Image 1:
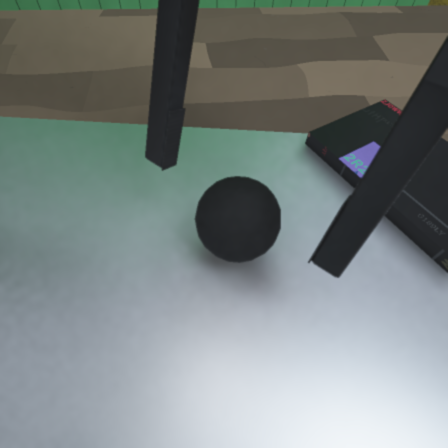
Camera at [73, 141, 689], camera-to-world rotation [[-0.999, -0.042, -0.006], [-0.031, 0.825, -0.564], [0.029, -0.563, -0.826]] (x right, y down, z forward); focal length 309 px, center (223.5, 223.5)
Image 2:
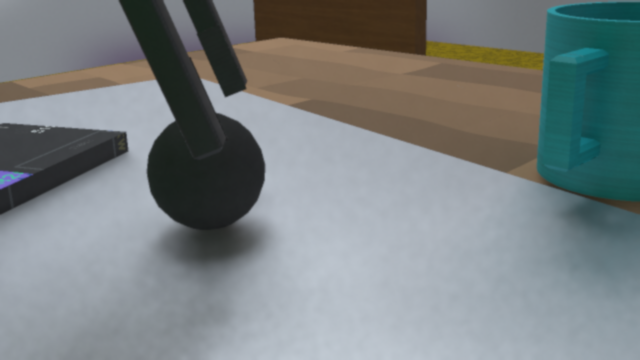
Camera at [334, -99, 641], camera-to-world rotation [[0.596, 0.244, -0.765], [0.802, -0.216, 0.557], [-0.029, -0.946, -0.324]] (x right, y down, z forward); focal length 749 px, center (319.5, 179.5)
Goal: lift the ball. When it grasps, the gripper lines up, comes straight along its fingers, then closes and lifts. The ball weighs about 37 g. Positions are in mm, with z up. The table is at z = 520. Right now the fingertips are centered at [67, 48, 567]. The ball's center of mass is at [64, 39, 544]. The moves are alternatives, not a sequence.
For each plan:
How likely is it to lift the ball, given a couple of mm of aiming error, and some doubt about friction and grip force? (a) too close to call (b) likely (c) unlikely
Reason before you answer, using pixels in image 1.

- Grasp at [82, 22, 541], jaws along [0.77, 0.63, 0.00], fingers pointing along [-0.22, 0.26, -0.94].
Open fingertips: [145, 234] and [261, 169]
Their height above the table: 21 mm
Way in: clear.
The fingers overlap it by 11 mm from their tips.
They meet a corner or a slope.
That's too steep for friction to hold.
Answer: c

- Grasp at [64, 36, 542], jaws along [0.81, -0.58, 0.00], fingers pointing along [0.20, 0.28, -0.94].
Open fingertips: [182, 182] and [303, 258]
Their height above the table: 22 mm
Way in: clear.
The fingers overlap it by 26 mm from their tips.
Width at the pads: 49 mm
Once gripped, the pads press on it head-on.
Weight: about 37 g
Center of mass: [238, 219]
The pads can hold that.
Answer: b
